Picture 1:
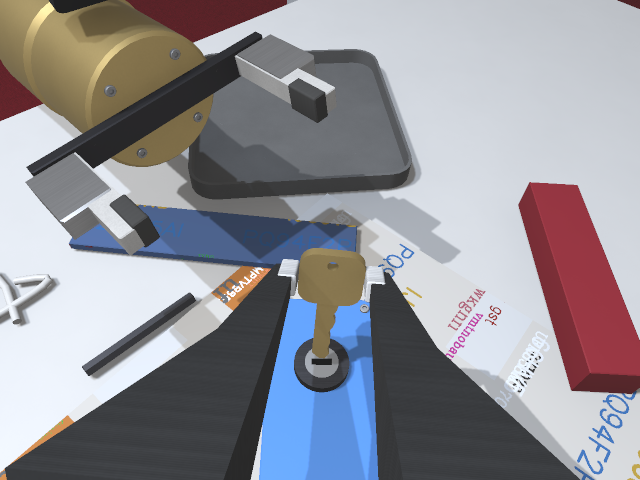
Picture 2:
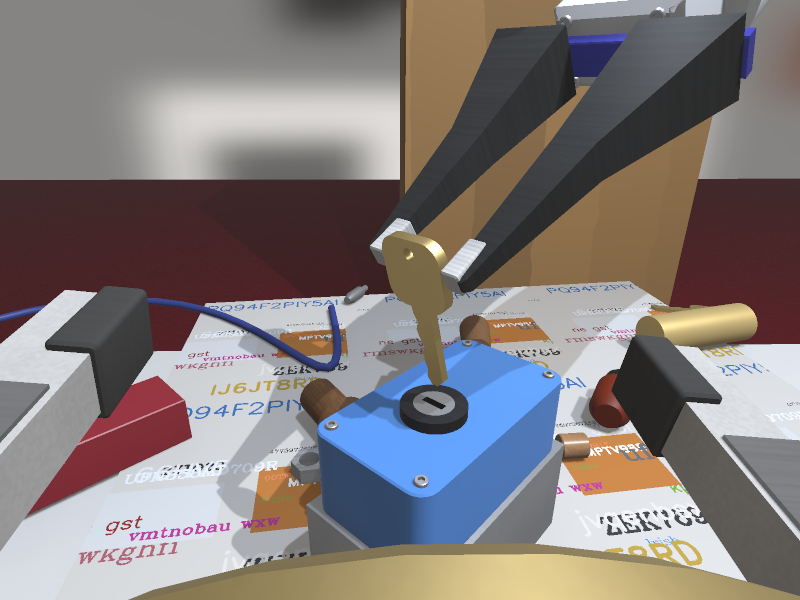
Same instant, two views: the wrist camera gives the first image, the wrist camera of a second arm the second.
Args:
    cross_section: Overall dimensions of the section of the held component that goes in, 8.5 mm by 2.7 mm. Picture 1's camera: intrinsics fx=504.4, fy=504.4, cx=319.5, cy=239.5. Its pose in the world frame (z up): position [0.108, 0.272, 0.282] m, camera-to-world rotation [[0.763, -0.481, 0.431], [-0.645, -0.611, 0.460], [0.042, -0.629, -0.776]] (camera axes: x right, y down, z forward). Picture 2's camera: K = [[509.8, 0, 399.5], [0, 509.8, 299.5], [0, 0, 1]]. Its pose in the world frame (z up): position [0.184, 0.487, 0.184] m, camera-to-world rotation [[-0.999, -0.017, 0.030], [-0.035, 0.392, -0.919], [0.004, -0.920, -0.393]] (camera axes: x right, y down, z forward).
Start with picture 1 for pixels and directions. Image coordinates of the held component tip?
[321, 355]
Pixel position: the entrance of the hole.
[321, 361]
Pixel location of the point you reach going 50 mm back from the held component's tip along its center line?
[333, 263]
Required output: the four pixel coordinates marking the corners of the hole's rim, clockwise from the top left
[311, 358], [331, 358], [331, 365], [311, 364]
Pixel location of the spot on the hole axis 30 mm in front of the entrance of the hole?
[325, 326]
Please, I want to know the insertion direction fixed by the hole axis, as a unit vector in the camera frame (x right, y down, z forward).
[-0.04, 0.63, 0.78]
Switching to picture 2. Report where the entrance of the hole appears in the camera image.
[433, 403]
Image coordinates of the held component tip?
[437, 382]
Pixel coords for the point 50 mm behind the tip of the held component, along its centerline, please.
[412, 252]
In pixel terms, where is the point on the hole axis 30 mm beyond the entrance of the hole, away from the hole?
[436, 324]
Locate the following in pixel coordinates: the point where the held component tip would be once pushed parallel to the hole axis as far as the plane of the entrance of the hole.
[436, 402]
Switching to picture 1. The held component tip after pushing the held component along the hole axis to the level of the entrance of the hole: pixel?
[320, 363]
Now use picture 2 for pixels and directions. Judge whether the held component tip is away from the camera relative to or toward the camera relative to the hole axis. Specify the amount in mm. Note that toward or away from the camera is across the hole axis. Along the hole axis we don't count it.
Away, 0.5 mm
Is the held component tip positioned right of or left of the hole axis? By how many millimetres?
Right, 0.9 mm
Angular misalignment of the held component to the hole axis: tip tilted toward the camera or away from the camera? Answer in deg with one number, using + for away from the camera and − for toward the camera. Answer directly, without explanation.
+9
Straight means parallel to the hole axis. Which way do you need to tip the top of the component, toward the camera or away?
away
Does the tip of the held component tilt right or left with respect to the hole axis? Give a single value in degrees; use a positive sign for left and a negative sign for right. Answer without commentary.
-10
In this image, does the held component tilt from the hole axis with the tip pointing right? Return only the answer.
Yes
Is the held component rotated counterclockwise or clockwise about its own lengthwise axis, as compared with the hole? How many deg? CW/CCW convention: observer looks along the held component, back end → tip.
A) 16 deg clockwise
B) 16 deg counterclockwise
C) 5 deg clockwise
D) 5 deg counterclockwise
C
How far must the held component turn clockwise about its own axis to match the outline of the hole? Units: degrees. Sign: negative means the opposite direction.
-5
